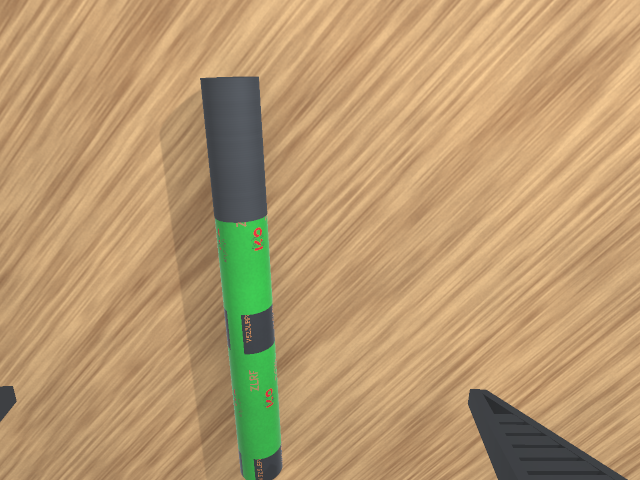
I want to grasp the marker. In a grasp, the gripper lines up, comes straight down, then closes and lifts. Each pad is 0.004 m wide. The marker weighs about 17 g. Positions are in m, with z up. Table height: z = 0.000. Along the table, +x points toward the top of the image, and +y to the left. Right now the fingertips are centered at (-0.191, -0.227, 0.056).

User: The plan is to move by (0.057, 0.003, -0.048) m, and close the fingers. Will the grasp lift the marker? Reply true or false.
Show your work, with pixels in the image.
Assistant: Open fingertips: (59, 120) and (429, 124)
Their height above the table: 0.008 m
Way in: clear.
The fingers overlap it by 0.009 m from their tips.
Width at the pads: 0.015 m
Once gripped, the pads press on it head-on.
Weight: about 17 g
Center of mass: (248, 300), 0.057 m horizontally from the middle of where it's gripped
The pads can hold that.
Answer: true
